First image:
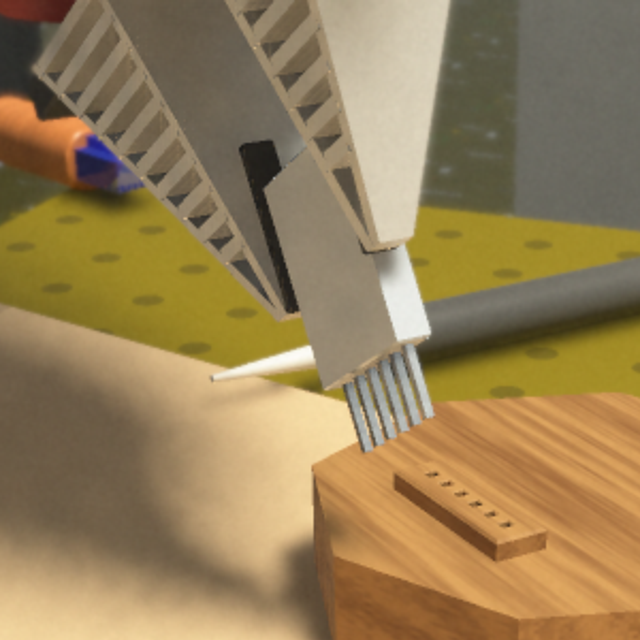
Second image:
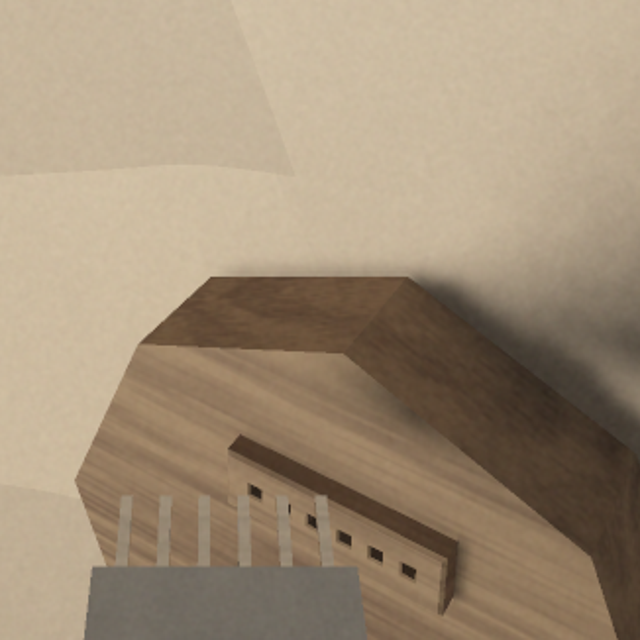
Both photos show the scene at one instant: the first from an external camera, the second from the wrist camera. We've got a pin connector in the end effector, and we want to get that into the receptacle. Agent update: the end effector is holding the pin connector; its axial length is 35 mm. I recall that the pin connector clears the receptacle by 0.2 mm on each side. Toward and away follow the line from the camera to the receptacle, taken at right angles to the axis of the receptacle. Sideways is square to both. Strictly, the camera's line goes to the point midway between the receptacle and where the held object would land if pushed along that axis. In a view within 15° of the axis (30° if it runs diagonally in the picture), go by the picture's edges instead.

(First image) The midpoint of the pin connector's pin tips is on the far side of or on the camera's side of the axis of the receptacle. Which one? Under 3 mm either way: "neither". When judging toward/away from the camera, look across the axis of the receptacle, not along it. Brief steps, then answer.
The first image: tip at [397, 435], receptacle at [467, 497]
The second image: tip at [223, 500], receptacle at [328, 531]
Let g be the gap along the axis, d the offset away from the first image's camera, and s the offset to the right in the first image
s ≈ -8.7 mm
In the first image it looks 7.3 mm out along the axis: 0.91 g + 0.42 d + 0.01 s = 7.3
In the second image it looks -8.8 mm across the axis (right is positive): 0.99 d - 0.15 s = -8.8
Solving: g = 12.8 mm, d = -10.2 mm
Final answer: camera's side
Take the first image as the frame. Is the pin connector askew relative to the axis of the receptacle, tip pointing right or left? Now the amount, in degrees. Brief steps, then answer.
Tip at [397, 435]
30 mm back along its center line: [325, 194]
If it were straight, that would be at [395, 187]
The difference has a component of 75.0 px left
At about 8.67 px/mm, that's 75.0 / 8.67 = 8.7 mm
Its back end leans asin(8.7 / 30) = 17° that way, so its tip points right
Final answer: right, 17 degrees
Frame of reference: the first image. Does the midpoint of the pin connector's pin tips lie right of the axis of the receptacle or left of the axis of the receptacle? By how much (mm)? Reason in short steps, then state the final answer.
Tip at [397, 435], receptacle at [467, 497]
Gap along the axis ≈ 12.9 mm
Pushed straight in, it lands at [397, 533]
Its miss has a component of 69.9 px left
Scale that way ≈ 8.03 px/mm
Offset = 69.9 / 8.03 = 8.7 mm
Final answer: left, 8.7 mm
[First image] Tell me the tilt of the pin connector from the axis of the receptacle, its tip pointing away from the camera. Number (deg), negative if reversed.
-30
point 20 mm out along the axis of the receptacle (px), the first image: [469, 348]
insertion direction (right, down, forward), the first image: [-0.01, 0.87, 0.49]
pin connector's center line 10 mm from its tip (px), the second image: [224, 596]
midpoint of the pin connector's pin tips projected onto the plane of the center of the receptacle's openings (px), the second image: [295, 413]
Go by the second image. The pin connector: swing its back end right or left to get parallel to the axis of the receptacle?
left
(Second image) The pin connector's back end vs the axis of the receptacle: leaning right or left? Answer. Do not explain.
right
